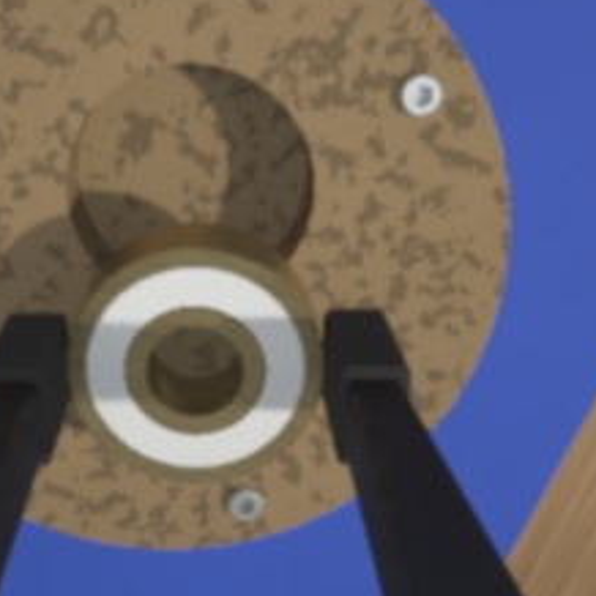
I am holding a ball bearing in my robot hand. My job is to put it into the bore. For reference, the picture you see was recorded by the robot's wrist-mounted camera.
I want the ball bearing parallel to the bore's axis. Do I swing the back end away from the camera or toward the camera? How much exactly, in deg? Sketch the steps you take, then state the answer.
If it were straight, the ball bearing would be seen about 22° from end-on
It's seen about 22° from end-on
Its back end leans 22 - 22 = 0°
Answer: 0 degrees
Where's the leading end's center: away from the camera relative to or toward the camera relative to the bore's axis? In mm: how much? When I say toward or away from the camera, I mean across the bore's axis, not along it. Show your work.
Leading end at [196, 337], bore at [189, 192]
Gap along the axis ≈ 2.8 mm
Pushed straight in, it lands at [197, 330]
Its miss has a component of 137.1 px away from the camera
Scale that way ≈ 6.45 px/mm
Offset = 137.1 / 6.45 = 21.3 mm
Answer: Away, 21.3 mm
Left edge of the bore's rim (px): [66, 183]
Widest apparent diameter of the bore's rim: 248 px
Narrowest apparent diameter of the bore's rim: 243 px
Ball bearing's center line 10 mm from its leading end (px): [195, 364]
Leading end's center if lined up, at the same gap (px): [189, 196]
